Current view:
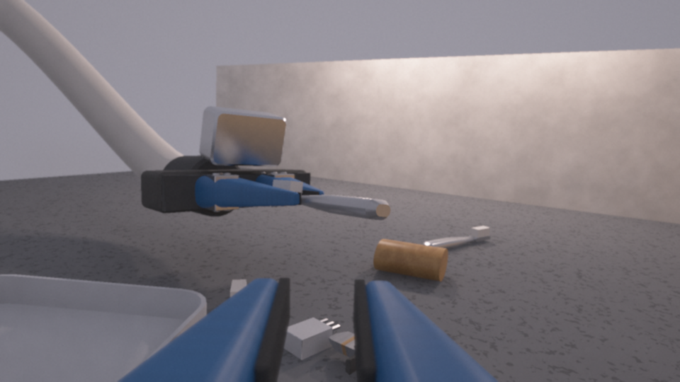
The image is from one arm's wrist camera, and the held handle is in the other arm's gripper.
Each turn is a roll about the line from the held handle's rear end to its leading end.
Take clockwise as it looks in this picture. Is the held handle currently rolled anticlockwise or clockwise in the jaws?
clockwise
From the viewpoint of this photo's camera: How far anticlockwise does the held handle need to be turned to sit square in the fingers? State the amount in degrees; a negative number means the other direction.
+8
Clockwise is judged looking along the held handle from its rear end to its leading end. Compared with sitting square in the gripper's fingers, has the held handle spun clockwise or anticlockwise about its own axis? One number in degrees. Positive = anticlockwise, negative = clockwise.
+8
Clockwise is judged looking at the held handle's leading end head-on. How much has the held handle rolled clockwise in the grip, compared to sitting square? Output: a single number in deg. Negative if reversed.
+8
